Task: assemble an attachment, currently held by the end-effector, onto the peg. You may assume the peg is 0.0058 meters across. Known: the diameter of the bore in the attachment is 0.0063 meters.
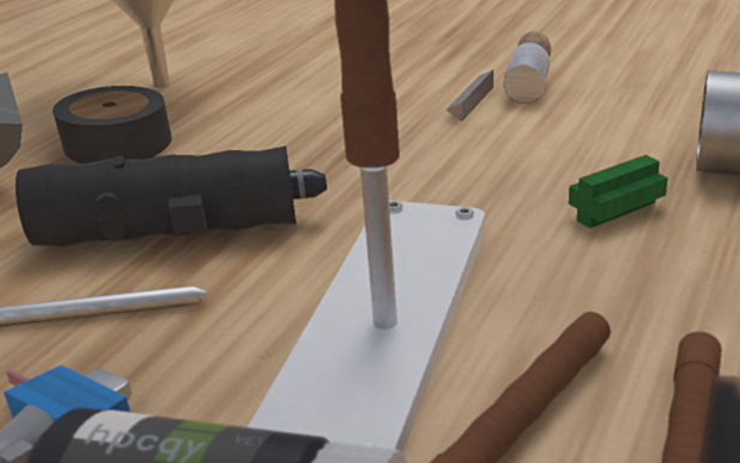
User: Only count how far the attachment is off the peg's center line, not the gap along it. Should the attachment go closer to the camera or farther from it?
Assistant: Farther

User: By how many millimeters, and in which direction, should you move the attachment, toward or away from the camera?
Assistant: 21.3 mm away from the camera
